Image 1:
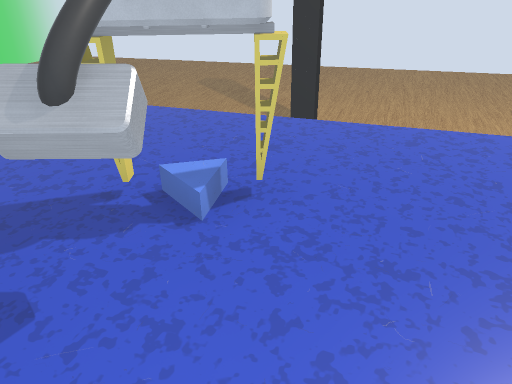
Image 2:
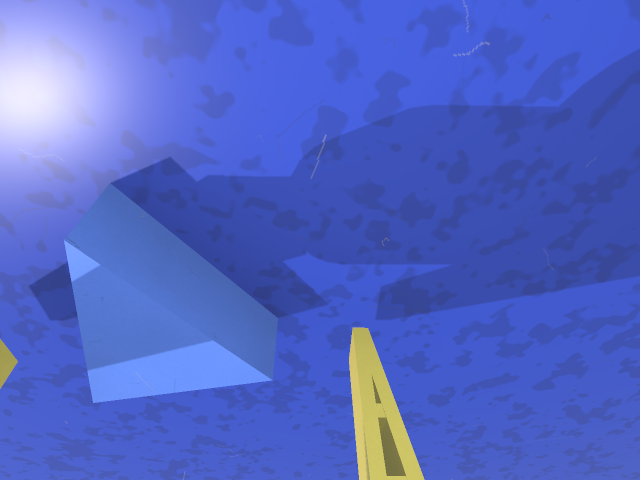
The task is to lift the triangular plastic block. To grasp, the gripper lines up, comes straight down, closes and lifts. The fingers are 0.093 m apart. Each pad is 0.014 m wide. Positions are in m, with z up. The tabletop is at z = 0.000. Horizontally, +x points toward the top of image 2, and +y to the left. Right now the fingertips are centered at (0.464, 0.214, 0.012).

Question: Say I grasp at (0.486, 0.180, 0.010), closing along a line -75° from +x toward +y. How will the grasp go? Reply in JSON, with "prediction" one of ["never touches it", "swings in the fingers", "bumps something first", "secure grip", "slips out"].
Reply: {"prediction": "bumps something first"}
